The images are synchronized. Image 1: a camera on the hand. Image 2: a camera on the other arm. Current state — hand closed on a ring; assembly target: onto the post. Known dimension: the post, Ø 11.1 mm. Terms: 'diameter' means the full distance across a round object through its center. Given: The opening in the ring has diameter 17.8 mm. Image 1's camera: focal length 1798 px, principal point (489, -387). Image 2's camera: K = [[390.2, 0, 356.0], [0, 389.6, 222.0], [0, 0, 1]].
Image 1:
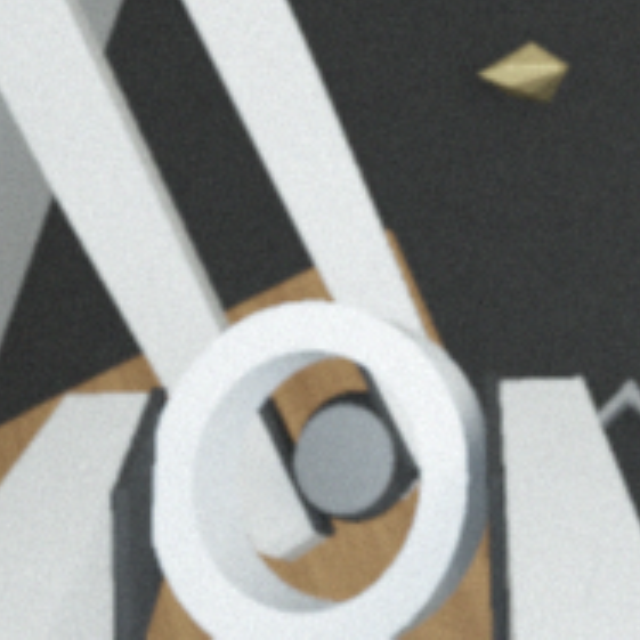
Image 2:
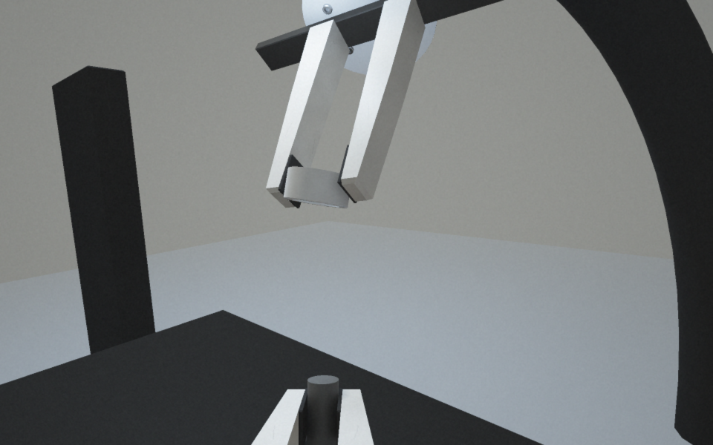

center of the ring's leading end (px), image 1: (343, 475)
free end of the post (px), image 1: (343, 459)
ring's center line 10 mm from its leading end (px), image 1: (310, 477)
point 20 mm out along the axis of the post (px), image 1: (330, 462)
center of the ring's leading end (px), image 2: (315, 203)
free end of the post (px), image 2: (323, 379)
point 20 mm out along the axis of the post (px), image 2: (323, 321)
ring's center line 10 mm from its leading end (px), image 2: (319, 177)
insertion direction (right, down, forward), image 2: [0.00, 0.99, -0.12]
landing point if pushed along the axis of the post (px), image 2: (313, 377)
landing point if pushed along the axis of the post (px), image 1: (381, 460)
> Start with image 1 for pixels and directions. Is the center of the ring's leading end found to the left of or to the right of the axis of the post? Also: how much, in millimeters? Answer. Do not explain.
4 mm right
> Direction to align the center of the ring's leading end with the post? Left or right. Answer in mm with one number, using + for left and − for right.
4
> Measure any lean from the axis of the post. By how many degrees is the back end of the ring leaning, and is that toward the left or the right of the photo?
10°, toward the left.
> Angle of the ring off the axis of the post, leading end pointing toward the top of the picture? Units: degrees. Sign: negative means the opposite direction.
-1
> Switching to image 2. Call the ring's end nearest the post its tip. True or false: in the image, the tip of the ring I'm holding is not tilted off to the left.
False
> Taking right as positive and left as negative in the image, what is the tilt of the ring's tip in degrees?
-8°
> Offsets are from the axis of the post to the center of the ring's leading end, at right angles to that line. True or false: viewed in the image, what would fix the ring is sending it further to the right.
True
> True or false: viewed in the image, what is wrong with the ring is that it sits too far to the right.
False
